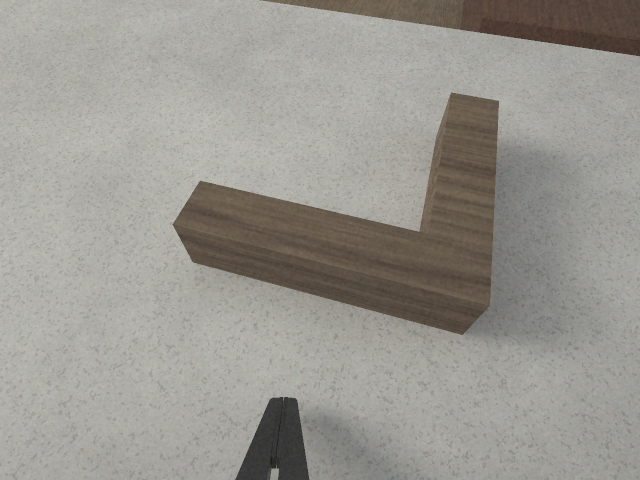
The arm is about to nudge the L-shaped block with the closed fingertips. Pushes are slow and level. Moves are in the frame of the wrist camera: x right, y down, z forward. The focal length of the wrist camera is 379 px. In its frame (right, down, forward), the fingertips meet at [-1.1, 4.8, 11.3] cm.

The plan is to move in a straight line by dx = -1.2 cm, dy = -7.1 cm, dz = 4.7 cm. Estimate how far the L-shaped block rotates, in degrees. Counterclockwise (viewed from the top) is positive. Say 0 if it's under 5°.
-30

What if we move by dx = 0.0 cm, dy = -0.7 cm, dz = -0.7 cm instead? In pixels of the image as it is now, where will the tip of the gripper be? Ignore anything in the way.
[281, 388]

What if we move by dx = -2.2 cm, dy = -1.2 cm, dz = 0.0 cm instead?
[209, 362]
